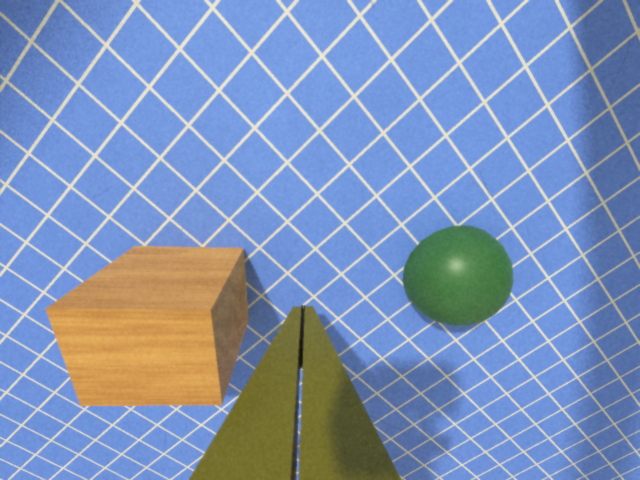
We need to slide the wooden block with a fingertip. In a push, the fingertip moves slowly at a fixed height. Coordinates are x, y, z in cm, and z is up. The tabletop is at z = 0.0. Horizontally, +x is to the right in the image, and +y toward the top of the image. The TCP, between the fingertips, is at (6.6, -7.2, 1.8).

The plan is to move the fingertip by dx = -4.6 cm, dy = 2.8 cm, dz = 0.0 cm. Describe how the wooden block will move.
It slides, and turns counterclockwise by about 15° (seen from above).

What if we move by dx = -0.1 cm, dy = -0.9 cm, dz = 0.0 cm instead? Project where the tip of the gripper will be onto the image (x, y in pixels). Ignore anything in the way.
(301, 326)

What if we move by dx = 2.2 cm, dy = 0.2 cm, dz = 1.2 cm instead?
(343, 322)

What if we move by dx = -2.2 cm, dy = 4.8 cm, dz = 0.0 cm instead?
(257, 235)

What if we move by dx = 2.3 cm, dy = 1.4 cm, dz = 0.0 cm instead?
(343, 291)
